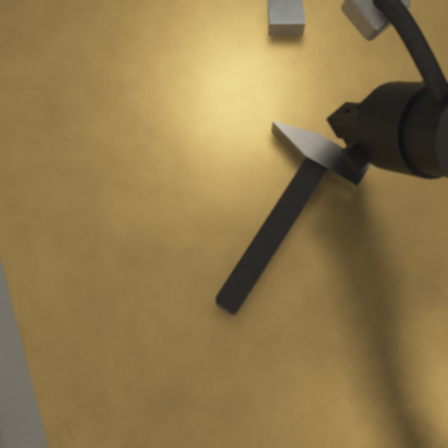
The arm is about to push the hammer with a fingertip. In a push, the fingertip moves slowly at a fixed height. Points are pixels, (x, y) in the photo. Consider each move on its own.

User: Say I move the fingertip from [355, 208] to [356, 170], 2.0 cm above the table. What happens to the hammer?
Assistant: It slides, and turns counterclockwise by about 25° (seen from above).

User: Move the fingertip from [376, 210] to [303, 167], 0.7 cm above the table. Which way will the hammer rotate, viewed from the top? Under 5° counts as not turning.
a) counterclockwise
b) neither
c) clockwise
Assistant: c

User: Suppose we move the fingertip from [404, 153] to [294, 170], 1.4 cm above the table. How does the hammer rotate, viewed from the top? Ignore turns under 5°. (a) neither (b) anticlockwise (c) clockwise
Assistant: c
